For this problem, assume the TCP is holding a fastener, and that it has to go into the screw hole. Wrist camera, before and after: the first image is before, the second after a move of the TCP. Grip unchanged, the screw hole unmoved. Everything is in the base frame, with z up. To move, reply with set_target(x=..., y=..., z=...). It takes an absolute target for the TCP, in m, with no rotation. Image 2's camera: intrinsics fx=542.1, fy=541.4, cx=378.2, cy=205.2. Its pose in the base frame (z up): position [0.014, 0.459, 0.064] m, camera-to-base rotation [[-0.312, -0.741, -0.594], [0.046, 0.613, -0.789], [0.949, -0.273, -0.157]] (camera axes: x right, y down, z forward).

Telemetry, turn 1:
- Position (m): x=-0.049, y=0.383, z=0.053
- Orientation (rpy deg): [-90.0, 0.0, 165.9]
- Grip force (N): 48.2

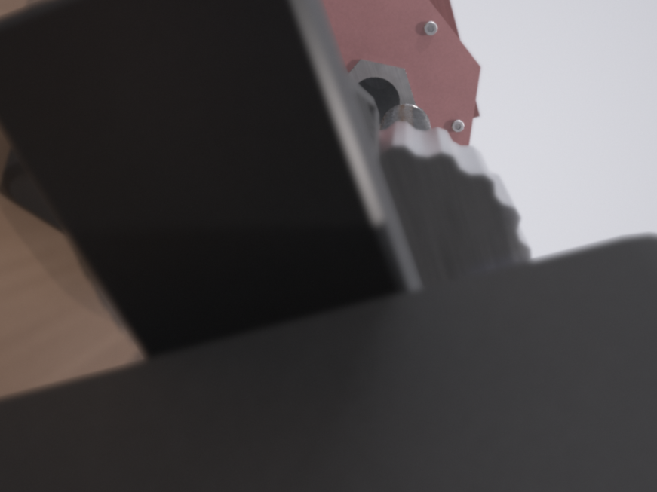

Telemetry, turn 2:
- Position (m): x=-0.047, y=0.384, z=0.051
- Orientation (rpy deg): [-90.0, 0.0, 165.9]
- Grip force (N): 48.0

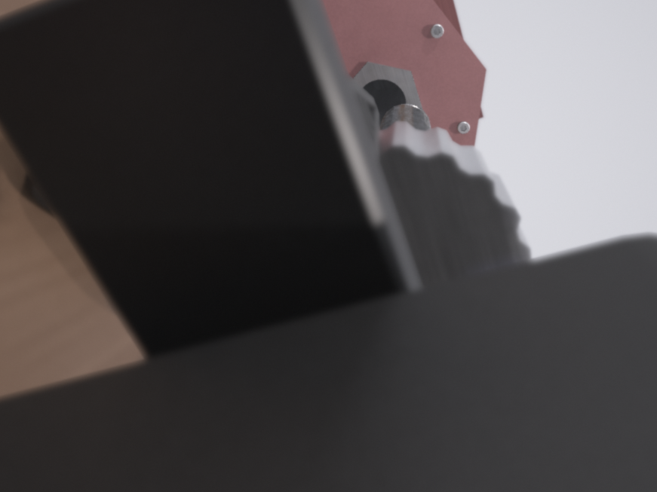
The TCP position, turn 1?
x=-0.049, y=0.383, z=0.053

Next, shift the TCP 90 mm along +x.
set_target(x=0.043, y=0.384, z=0.051)
